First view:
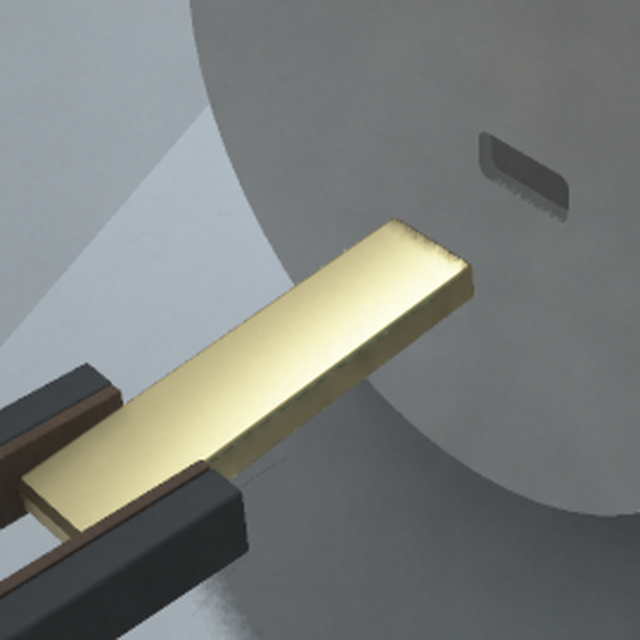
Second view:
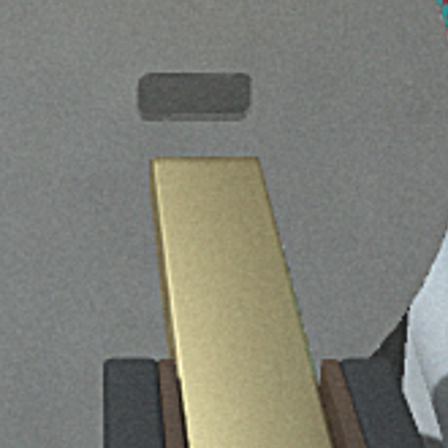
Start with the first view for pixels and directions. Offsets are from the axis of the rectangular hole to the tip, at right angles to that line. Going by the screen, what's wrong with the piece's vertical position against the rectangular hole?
It's low

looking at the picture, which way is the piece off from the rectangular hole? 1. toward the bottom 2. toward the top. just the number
1

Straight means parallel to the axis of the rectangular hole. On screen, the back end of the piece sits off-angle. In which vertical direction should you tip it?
Up

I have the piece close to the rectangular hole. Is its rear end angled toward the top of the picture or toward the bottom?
Bottom

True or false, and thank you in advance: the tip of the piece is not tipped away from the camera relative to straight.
True

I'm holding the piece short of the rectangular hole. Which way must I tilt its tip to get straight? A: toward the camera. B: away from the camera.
B

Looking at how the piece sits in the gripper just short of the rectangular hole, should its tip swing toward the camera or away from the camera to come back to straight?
Its tip should swing 2° away from the camera.

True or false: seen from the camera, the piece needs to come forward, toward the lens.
True

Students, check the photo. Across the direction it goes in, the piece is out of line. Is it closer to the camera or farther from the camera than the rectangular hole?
Farther

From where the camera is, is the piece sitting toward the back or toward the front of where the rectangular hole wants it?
back
